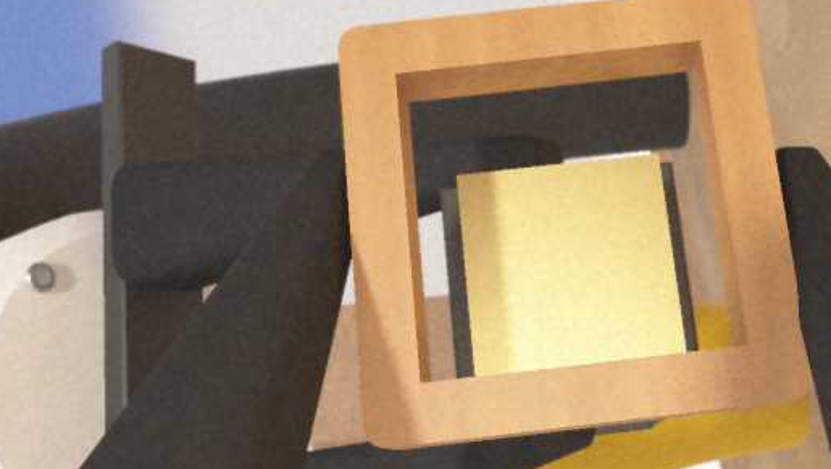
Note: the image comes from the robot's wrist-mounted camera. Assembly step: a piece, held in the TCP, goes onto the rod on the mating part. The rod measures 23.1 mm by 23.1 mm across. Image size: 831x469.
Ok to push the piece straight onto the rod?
Yes. It's lined up and straight, so guide it straight on.

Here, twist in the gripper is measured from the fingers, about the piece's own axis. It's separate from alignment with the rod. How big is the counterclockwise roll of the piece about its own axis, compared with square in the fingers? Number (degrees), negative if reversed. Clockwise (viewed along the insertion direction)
6

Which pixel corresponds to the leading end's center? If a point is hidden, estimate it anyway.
(566, 224)

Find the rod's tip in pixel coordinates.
(569, 263)

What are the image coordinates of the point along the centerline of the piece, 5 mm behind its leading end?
(566, 213)

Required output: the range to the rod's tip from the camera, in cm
12.3 cm

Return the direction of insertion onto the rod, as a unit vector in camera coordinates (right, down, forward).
[0.00, 0.25, 0.97]

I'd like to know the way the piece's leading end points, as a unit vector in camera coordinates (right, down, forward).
[0.00, 0.25, 0.97]

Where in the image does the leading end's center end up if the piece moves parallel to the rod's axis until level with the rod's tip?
(567, 246)
